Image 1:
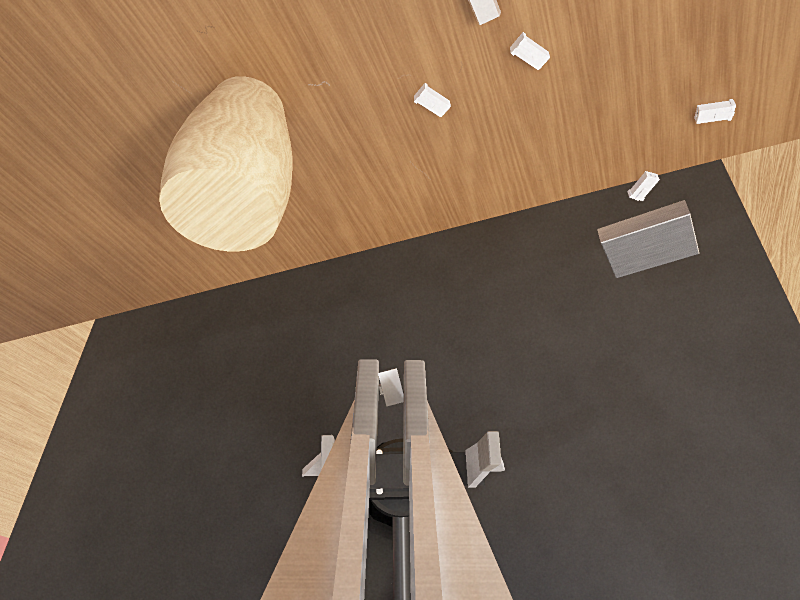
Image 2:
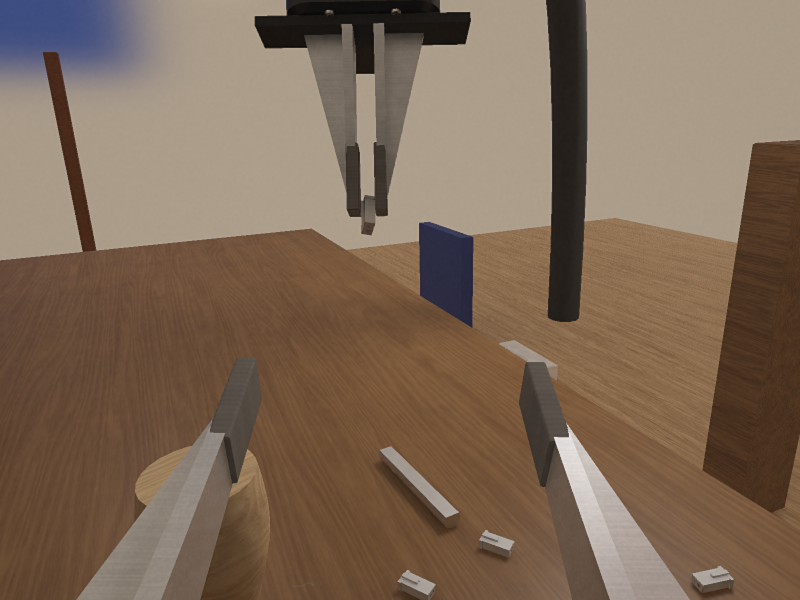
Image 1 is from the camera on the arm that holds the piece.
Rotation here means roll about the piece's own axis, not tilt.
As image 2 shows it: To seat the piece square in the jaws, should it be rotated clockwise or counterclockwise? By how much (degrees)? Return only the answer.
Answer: Counterclockwise, 15°
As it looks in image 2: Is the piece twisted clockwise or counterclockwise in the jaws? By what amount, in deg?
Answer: Clockwise, 15°
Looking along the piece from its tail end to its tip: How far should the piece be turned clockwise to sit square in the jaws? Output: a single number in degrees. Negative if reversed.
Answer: 15
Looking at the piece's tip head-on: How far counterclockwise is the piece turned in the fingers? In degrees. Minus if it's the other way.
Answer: -15
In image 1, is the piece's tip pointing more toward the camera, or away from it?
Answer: Away
